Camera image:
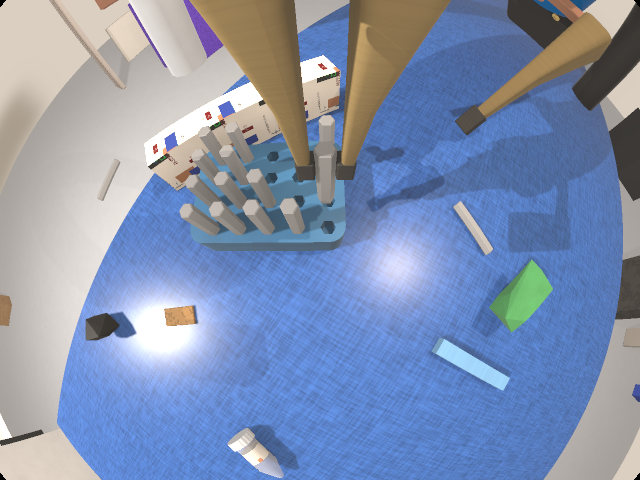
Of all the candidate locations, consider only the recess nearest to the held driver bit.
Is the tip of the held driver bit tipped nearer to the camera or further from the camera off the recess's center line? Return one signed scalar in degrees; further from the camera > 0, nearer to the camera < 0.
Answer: 0
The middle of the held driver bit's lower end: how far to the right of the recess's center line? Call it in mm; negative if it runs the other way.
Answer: -1.2
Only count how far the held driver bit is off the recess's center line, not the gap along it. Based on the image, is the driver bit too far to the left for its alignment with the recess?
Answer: Yes
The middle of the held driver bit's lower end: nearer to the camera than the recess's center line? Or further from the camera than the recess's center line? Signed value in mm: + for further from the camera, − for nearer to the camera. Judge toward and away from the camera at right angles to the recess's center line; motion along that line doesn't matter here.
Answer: -5.1
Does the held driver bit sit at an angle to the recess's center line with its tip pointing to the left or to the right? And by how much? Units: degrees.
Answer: 0°
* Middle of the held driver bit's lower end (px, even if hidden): [326, 197]
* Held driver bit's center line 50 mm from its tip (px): [325, 149]
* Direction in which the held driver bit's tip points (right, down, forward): [0.03, 0.24, 0.97]
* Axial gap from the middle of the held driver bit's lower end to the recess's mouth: 17.4 mm
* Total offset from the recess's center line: 5.2 mm
